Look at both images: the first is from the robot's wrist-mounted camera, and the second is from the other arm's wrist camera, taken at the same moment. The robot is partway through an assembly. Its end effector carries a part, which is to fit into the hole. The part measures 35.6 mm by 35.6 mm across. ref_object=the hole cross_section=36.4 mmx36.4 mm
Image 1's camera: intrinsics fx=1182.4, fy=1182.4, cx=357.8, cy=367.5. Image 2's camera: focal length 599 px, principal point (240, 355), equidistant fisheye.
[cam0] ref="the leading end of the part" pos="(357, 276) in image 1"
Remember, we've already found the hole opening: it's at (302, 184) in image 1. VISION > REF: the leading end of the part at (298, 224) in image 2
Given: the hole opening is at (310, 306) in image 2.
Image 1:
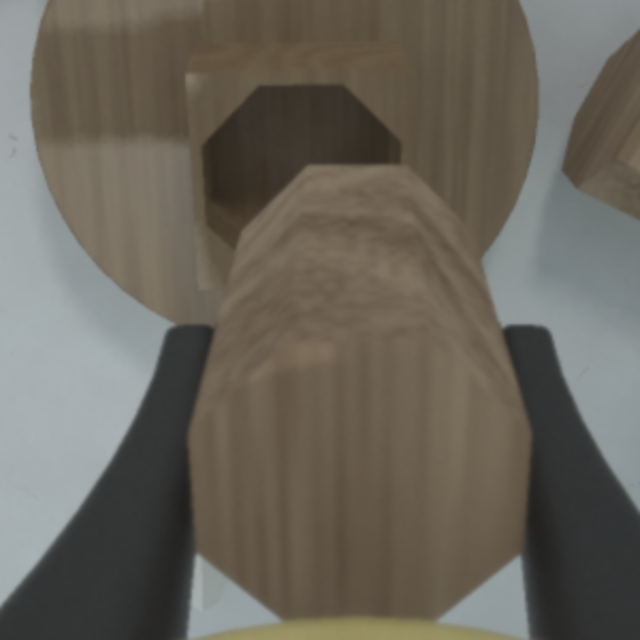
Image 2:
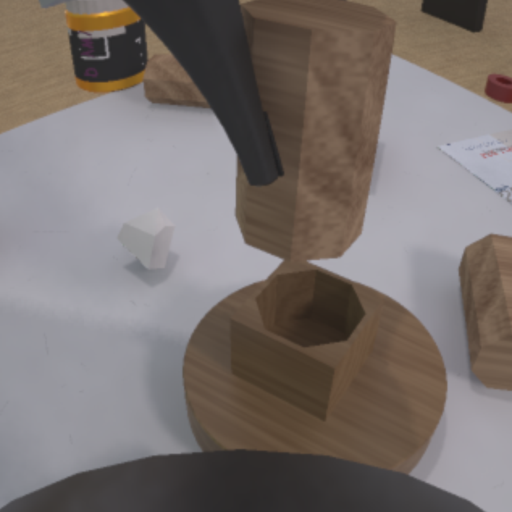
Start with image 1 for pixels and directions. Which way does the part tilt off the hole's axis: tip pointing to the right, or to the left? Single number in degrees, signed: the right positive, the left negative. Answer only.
4
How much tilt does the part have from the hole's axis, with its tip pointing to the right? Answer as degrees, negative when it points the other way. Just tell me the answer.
4
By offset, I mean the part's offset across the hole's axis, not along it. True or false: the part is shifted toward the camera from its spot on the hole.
False
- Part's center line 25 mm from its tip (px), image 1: (357, 341)
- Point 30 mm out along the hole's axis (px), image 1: (308, 236)
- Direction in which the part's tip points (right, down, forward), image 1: [-0.01, -0.43, 0.90]
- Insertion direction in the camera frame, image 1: [-0.07, -0.42, 0.90]
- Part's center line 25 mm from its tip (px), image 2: (305, 150)
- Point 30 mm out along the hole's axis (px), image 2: (317, 239)
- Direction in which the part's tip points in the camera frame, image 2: [-0.03, 0.69, 0.73]
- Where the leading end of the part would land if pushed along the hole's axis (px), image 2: (291, 314)
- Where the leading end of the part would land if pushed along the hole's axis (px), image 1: (342, 202)
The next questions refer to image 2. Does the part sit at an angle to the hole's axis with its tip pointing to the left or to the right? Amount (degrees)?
1 degree left
